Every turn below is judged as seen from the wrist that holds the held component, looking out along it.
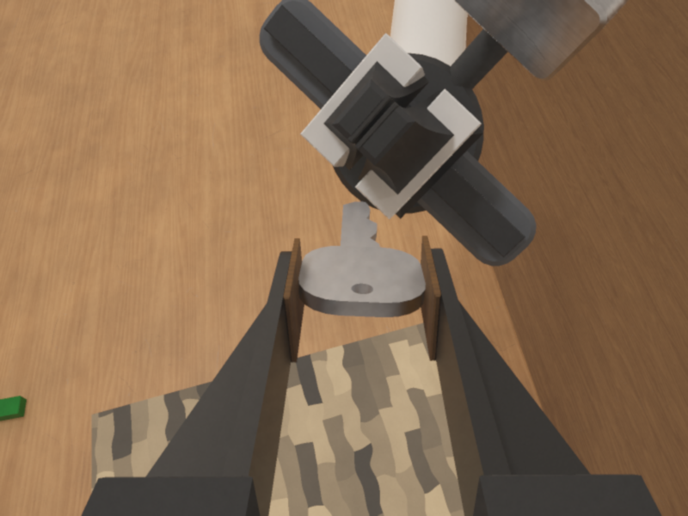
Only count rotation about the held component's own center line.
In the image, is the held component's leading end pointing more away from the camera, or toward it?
Away
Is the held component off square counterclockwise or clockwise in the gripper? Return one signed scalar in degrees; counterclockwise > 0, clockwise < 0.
-4
